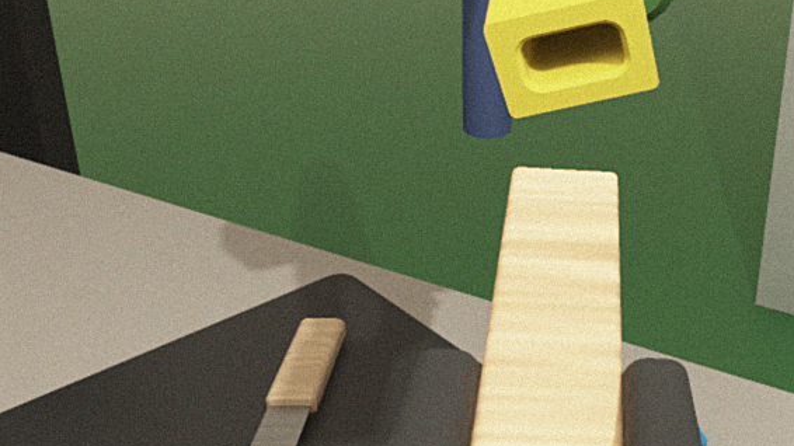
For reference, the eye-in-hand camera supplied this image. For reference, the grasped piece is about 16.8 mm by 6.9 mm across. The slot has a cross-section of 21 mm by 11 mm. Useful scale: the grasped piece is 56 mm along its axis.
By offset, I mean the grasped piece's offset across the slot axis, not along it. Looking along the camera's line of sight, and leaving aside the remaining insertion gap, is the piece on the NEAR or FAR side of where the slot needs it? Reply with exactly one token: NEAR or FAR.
FAR
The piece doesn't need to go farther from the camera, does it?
No, it doesn't.
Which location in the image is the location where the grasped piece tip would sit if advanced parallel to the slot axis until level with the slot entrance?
[565, 62]
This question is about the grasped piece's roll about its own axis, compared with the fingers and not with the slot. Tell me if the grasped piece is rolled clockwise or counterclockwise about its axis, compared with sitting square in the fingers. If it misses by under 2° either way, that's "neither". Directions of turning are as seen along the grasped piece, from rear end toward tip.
neither
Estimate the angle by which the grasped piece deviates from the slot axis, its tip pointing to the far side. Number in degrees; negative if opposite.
-1
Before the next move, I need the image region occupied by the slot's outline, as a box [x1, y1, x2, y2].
[516, 21, 628, 90]
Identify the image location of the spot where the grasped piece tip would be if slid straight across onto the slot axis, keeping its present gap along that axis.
[574, 179]
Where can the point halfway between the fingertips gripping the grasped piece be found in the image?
[550, 394]
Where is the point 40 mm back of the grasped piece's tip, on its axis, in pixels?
[552, 369]
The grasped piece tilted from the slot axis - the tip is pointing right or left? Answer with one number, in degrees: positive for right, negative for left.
2
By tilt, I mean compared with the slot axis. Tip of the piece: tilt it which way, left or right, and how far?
2° to the left
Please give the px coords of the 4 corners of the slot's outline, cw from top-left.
[516, 44], [617, 21], [628, 69], [530, 90]
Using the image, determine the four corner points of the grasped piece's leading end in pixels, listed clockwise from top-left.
[516, 168], [613, 174], [611, 202], [516, 197]
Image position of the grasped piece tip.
[564, 185]
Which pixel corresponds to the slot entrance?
[573, 56]
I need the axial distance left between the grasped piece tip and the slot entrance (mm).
46.1 mm
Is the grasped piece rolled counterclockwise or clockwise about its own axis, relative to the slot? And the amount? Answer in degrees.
clockwise, 17°
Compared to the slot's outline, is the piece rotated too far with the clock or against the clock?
with
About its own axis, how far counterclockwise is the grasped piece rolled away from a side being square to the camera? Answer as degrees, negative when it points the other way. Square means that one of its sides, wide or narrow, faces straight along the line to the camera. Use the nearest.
0
